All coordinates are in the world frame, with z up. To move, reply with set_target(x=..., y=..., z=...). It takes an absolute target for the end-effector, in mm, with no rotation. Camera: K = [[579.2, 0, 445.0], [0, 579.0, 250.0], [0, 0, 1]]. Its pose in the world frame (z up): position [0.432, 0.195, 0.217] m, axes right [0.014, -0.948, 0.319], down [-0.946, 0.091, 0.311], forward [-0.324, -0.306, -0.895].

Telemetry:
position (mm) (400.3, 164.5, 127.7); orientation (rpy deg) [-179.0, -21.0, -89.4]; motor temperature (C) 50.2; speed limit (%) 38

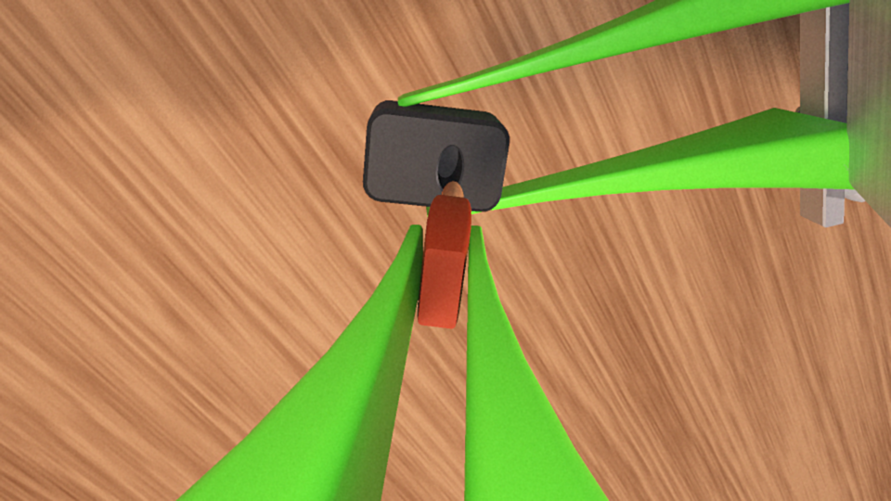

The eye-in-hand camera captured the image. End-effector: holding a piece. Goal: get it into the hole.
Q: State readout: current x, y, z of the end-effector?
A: (400.3, 164.5, 127.7)

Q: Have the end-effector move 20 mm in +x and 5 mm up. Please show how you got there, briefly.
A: Now at (400.3, 164.5, 127.7)
Move by (20.0, 0.0, 5.0)
x: 400.3 + 20.0 = 420.3
y: 164.5 + 0.0 = 164.5
z: 127.7 + 5.0 = 132.7
Answer: set_target(x=420.3, y=164.5, z=132.7)

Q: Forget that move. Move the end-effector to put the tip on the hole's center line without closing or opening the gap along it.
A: set_target(x=403.4, y=163.7, z=128.0)
